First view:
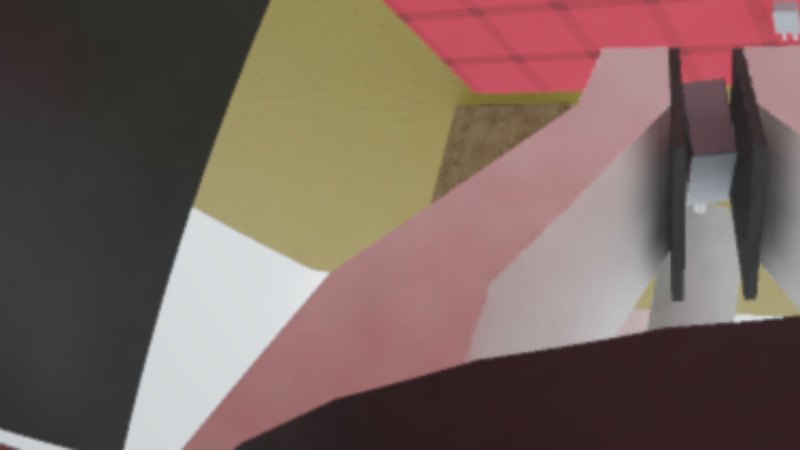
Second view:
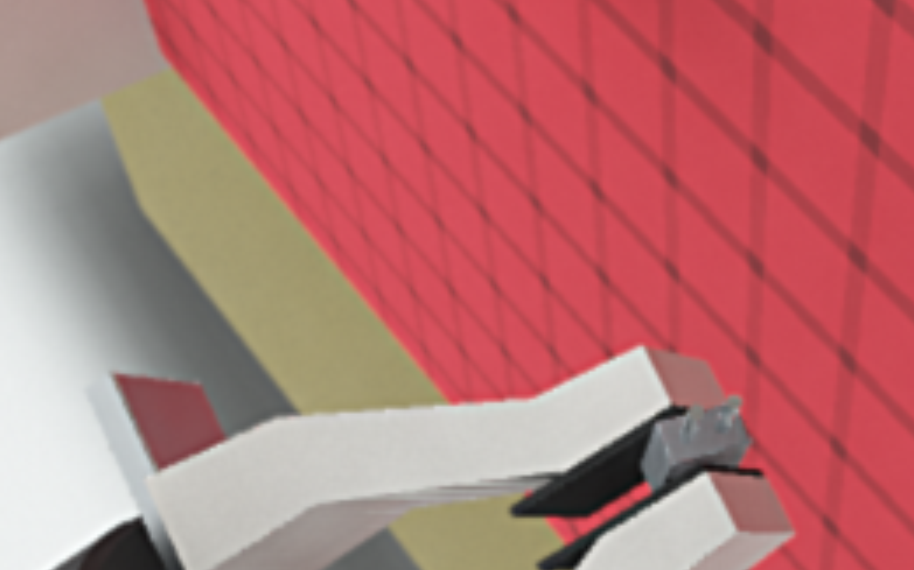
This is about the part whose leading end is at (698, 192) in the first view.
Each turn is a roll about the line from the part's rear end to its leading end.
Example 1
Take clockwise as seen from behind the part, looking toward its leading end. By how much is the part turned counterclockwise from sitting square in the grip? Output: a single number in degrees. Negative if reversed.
7.0
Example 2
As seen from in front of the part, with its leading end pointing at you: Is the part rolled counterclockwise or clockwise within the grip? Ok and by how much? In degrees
Clockwise, 7.0°
